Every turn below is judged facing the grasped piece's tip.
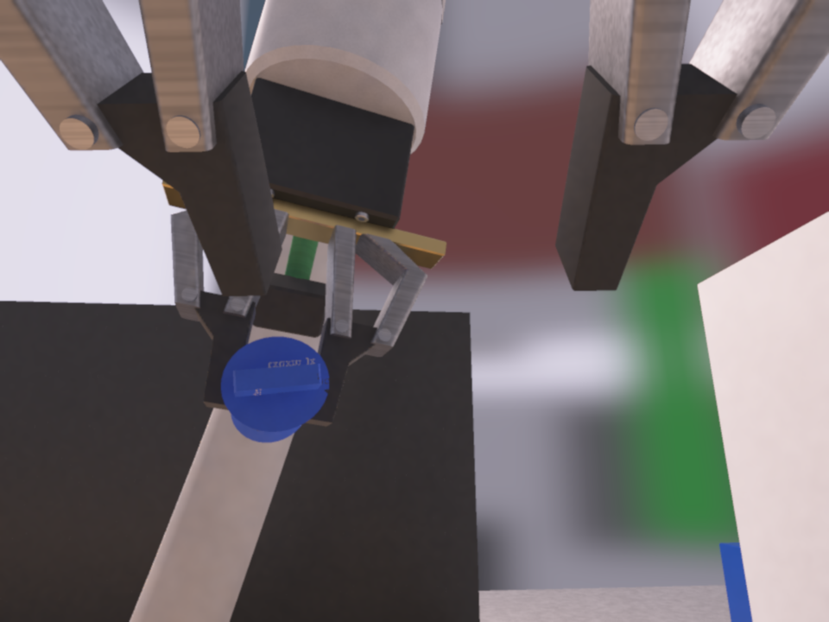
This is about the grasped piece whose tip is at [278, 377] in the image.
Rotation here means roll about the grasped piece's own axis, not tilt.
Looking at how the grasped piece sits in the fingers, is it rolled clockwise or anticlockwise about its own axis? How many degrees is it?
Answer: Anticlockwise, 15.8°
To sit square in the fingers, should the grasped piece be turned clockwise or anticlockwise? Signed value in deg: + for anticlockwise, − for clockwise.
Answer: -15.8
